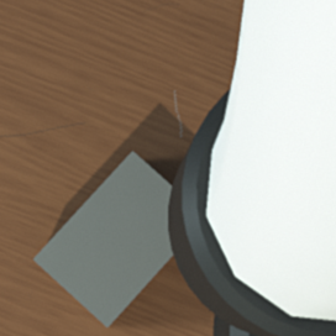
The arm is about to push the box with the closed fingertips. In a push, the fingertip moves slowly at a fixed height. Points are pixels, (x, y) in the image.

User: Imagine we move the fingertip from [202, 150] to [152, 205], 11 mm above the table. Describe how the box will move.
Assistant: It slides along with almost no turn.
